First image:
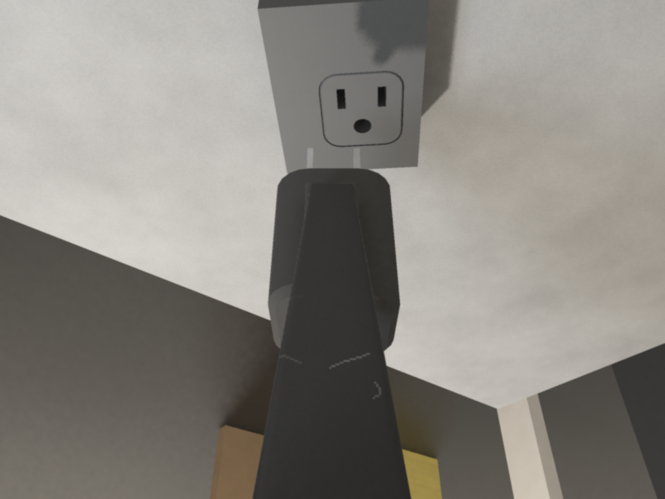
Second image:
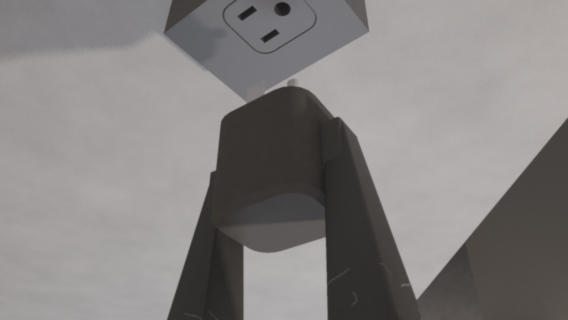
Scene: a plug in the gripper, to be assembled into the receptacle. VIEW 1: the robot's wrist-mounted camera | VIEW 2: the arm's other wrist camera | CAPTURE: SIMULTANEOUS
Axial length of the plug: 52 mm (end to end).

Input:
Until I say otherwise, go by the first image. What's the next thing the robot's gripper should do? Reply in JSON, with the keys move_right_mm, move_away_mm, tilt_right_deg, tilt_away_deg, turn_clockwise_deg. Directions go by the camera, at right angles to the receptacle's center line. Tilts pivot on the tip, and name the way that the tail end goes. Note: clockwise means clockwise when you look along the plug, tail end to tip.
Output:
{"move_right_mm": 9.1, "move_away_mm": 1.7, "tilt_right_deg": 0, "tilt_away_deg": -1, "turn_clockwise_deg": -4}
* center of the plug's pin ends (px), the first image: x=333, y=169
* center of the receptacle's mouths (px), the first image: x=362, y=111
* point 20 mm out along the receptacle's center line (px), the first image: x=364, y=153
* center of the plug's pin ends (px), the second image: x=279, y=90
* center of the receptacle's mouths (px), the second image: x=269, y=17
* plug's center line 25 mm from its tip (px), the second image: x=279, y=147
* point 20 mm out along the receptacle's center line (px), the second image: x=267, y=55
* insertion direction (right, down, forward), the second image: [0.02, -0.80, 0.60]
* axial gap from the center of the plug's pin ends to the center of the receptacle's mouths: 28.0 mm
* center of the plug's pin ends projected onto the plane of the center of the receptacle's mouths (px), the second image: x=281, y=36
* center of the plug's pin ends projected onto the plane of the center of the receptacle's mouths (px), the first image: x=333, y=108
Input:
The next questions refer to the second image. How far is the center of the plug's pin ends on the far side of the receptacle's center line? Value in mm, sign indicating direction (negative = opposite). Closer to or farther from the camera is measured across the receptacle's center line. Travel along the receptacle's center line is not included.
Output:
8.1
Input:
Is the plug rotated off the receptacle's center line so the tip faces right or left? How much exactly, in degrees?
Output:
left, 1.1°
